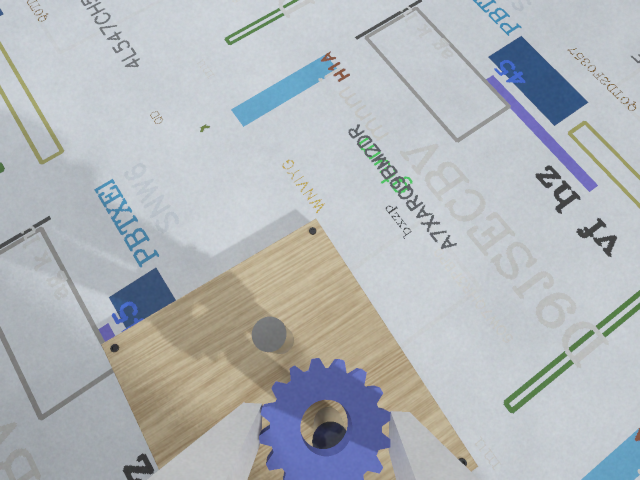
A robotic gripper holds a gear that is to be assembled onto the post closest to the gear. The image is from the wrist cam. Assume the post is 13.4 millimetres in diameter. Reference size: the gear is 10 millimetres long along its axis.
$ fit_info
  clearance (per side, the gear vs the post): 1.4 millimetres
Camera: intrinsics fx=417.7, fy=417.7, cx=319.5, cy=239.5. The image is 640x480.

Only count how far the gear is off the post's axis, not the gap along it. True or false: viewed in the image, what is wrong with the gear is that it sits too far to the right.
False
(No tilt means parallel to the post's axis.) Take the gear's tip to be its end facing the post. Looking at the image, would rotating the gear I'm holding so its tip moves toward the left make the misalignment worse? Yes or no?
Yes
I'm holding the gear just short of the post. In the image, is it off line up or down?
up
